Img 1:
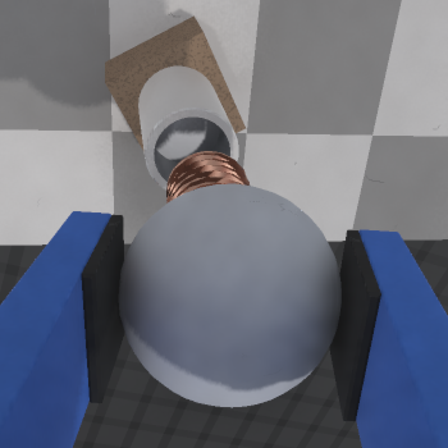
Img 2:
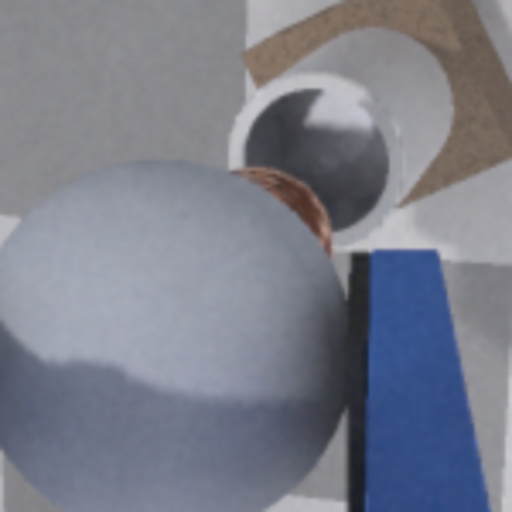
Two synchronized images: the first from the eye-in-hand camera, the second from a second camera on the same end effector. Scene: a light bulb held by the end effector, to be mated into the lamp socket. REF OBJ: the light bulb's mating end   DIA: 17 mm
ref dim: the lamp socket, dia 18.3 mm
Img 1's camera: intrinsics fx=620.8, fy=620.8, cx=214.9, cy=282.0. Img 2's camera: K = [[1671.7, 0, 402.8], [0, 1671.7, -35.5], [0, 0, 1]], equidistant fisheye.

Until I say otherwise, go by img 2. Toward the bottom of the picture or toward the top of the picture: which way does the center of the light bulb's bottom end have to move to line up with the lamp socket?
up

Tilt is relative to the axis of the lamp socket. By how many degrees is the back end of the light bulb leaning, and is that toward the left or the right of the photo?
2°, toward the right.
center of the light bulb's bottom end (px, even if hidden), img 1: (207, 188)
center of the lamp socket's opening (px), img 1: (192, 154)
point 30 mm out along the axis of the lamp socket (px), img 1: (209, 212)
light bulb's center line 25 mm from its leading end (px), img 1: (220, 253)
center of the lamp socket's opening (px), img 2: (315, 161)
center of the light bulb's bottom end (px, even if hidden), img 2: (260, 239)
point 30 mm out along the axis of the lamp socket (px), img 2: (247, 225)
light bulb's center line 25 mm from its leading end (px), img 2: (199, 308)
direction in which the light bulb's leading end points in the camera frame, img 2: [0.15, -0.10, 0.98]
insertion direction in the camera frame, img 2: [0.19, -0.11, 0.98]
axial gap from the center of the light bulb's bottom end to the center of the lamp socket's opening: 25.0 mm
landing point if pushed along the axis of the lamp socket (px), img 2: (315, 184)
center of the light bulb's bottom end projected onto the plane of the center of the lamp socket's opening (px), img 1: (192, 143)

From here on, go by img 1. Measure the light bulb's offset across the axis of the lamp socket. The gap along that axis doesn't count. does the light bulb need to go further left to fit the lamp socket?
yes

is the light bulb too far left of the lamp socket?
no

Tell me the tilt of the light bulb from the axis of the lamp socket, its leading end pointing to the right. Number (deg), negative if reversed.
2

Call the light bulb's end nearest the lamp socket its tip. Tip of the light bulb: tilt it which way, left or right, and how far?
2° to the left
